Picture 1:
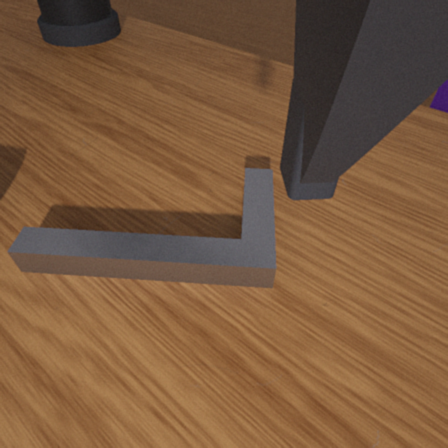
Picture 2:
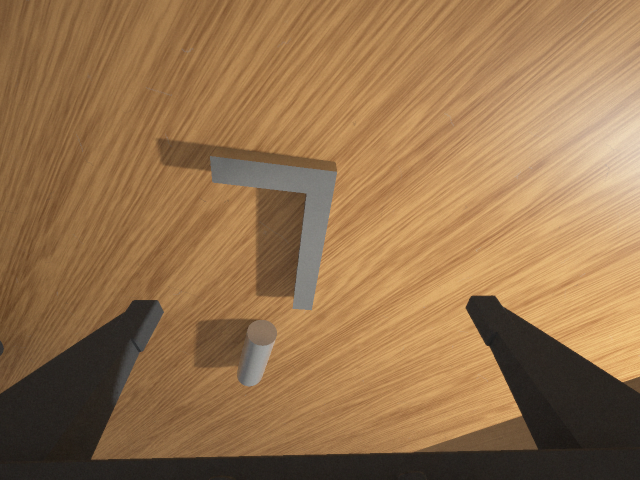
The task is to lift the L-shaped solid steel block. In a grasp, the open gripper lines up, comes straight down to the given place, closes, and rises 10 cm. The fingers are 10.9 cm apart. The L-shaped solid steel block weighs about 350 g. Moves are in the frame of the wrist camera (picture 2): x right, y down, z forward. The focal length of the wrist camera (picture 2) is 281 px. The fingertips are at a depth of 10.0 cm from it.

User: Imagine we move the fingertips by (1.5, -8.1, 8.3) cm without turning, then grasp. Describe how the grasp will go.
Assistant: A finger hits the L-shaped solid steel block on the way in.

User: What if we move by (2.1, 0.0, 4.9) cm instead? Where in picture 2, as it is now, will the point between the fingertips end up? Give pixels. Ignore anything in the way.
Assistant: (356, 282)

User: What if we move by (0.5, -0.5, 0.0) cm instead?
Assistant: (331, 290)

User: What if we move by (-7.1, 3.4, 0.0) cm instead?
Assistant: (117, 399)

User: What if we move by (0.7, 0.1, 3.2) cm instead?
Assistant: (331, 290)
